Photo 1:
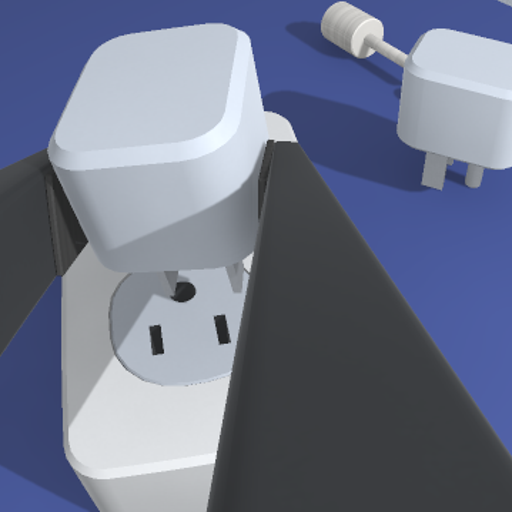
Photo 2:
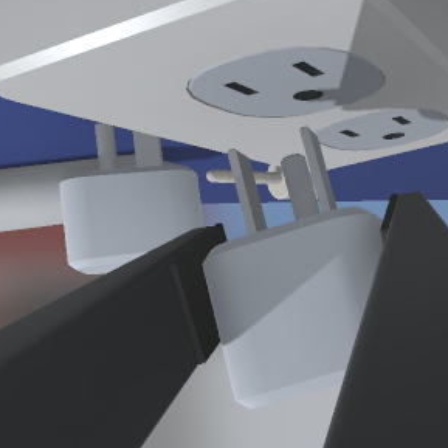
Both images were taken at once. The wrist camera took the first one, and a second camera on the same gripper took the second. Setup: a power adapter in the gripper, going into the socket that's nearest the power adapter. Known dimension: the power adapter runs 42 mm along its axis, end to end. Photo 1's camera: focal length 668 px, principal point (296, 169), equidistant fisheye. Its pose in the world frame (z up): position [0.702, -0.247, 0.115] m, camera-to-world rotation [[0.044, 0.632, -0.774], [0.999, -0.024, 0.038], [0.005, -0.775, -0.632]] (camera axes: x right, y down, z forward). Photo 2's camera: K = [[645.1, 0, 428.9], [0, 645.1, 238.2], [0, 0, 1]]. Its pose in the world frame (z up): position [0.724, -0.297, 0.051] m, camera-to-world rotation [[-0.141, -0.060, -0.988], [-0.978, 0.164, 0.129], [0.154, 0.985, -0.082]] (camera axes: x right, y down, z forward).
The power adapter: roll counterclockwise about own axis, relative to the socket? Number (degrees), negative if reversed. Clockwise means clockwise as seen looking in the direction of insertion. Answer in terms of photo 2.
-15
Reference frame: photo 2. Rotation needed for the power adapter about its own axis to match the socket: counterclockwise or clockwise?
Counterclockwise
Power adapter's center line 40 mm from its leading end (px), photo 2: (340, 368)
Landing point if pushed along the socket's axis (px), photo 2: (275, 101)
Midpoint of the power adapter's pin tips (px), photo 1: (208, 261)
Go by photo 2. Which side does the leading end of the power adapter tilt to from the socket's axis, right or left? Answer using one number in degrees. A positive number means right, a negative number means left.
-7
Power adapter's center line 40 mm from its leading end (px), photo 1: (153, 89)
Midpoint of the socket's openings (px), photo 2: (291, 87)
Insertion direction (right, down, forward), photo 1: [-0.01, 0.77, 0.63]
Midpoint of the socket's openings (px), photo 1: (186, 314)
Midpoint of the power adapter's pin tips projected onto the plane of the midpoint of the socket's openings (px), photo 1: (212, 291)
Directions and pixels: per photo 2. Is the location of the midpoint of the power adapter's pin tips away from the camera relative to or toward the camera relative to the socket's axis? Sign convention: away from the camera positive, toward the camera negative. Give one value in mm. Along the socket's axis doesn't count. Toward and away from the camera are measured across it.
+7.0
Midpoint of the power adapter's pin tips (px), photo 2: (282, 149)
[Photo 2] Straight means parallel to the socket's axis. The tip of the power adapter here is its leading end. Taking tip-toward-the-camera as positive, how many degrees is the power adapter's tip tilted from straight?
-4 degrees
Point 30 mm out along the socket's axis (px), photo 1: (166, 199)
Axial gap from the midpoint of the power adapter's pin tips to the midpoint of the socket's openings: 8.8 mm
